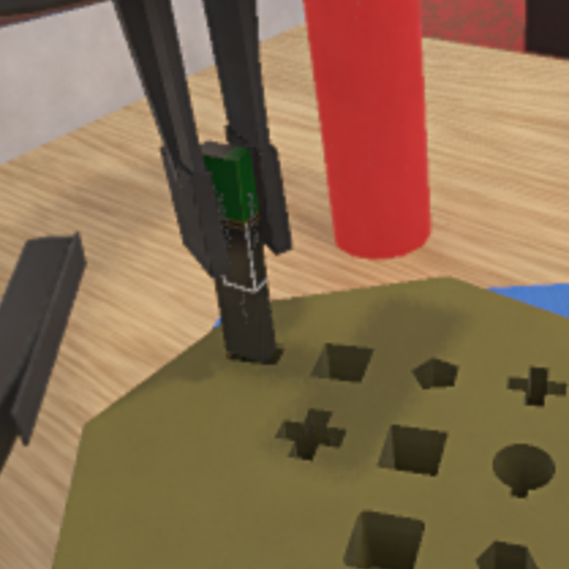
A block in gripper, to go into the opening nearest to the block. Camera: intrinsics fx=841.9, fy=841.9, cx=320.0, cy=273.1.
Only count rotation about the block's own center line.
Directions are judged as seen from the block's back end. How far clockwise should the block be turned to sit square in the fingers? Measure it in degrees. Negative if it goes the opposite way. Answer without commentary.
32
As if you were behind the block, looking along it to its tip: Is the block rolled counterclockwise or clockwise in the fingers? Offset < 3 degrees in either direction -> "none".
counterclockwise
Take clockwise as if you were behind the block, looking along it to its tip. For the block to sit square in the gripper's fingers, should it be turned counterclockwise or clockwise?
clockwise
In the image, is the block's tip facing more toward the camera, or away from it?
away
